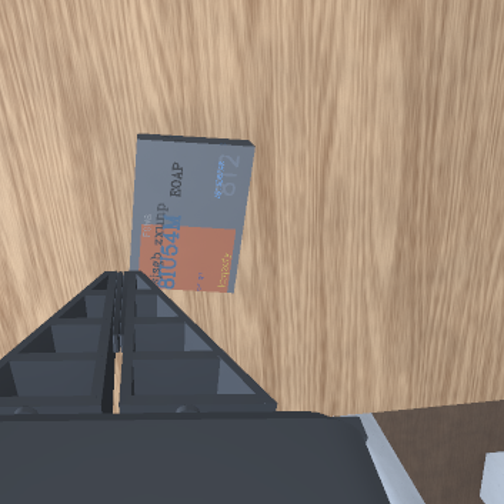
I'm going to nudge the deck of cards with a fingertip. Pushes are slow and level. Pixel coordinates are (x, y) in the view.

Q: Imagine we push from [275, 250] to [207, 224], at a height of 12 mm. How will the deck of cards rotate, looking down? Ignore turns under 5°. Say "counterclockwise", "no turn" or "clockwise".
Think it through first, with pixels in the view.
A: In the view, it goes mostly left.
The center of mass is at [187, 215].
The push's line passes through the center of mass.
Pushing left, through the center of mass, slides it with almost no turn.
Answer: no turn
